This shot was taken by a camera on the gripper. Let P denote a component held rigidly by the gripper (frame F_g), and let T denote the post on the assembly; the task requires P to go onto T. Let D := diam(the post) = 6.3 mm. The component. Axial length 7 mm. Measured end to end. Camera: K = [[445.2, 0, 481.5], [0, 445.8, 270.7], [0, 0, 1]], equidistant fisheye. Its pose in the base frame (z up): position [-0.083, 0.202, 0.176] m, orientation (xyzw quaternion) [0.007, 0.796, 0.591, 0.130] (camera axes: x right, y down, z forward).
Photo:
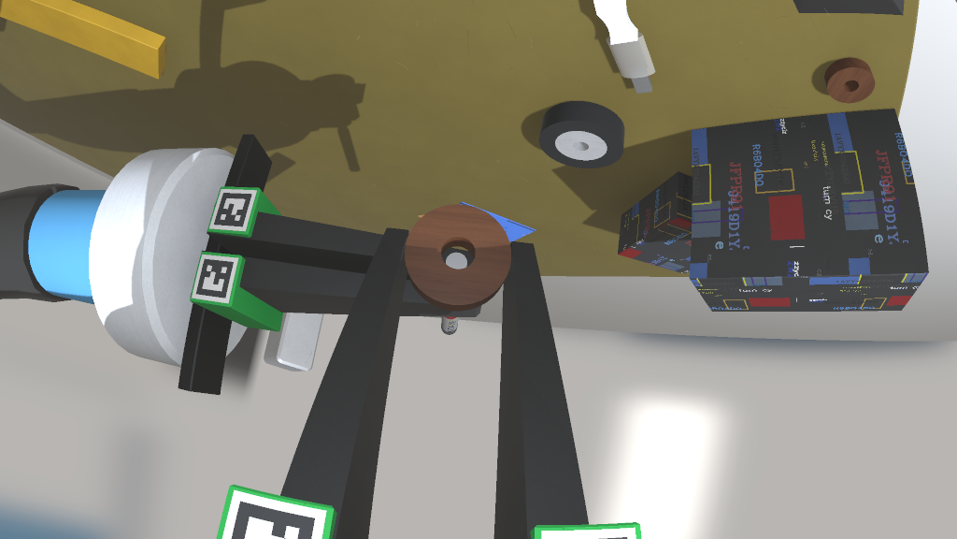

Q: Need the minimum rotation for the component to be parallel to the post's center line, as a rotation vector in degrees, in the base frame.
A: [0, 0, 0]
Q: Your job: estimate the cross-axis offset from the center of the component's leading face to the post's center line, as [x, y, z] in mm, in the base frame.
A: [0.3, 0.0, -1.1]
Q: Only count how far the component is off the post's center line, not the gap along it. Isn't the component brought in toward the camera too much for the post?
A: Yes
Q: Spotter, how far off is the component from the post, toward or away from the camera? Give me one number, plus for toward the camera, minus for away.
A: +1.1 mm
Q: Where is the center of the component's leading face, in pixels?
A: (457, 261)
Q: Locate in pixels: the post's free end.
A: (456, 262)
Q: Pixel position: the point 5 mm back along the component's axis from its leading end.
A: (457, 255)
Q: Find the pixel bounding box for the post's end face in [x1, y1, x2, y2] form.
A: [445, 252, 467, 272]
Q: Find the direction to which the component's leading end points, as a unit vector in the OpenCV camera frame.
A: [-0.09, 0.30, 0.95]
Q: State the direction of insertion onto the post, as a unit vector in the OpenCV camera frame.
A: [-0.09, 0.30, 0.95]
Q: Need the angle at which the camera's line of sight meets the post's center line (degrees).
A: 19
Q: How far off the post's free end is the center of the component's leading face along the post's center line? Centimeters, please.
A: 0.43 cm
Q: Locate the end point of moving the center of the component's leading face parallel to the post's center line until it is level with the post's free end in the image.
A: (456, 266)
